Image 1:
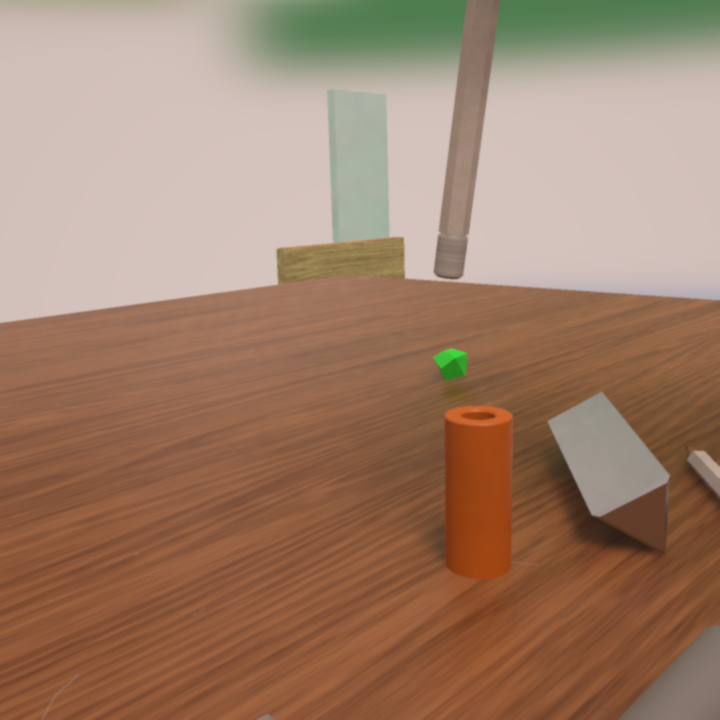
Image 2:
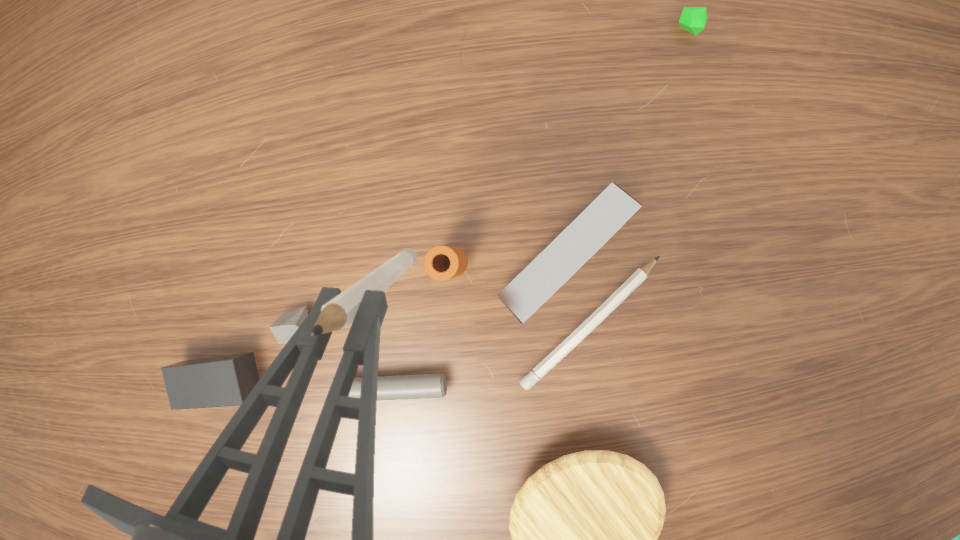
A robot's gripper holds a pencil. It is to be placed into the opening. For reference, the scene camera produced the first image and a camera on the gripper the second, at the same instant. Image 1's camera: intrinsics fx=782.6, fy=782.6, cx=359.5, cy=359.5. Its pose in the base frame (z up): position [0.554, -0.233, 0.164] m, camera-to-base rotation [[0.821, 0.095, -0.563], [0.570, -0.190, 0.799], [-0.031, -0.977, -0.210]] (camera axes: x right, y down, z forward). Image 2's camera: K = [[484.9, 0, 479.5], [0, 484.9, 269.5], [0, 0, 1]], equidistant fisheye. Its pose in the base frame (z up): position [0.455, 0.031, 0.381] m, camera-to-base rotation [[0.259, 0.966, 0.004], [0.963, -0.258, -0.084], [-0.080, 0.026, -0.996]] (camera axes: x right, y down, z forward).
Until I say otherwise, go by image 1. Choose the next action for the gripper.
Tilt the pencil's tail end 8° left and 4° to the far side, pivoting on its leading end. Shift the pencil 0.93 cm right and 0.45 cm to the far side. Then guide it straight in.
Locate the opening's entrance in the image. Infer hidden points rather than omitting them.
(478, 414)
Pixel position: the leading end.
(447, 276)
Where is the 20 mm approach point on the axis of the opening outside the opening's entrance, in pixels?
(478, 353)
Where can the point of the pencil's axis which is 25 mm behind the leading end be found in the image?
(458, 193)
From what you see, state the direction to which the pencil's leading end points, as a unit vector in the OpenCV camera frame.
[-0.09, 0.95, 0.29]
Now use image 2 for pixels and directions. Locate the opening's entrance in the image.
(441, 263)
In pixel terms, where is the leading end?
(408, 256)
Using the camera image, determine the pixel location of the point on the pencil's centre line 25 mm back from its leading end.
(398, 264)
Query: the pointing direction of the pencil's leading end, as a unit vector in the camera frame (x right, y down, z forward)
[0.04, -0.17, 0.98]
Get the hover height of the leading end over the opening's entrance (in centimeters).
4.47 cm
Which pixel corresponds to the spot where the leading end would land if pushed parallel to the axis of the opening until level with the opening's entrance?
(425, 256)
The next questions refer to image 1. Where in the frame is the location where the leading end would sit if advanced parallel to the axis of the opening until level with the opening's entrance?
(448, 418)
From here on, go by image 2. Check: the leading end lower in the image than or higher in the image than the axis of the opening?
Higher
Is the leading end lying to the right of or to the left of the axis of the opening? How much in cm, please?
Left, 0.96 cm
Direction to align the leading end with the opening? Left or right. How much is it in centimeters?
Right, 0.96 cm
